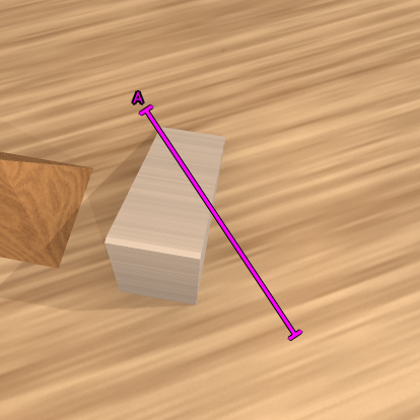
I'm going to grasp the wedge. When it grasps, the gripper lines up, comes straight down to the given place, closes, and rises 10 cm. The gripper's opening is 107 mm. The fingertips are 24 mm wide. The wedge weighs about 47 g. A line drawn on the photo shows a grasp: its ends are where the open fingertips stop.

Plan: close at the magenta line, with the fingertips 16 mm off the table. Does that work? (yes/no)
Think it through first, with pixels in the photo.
Open fingertips: (146, 110) and (295, 335)
Way in: clear.
The fingers overlap it by 20 mm from their tips.
They meet a corner or a slope.
That's too steep for friction to hold.
Answer: no
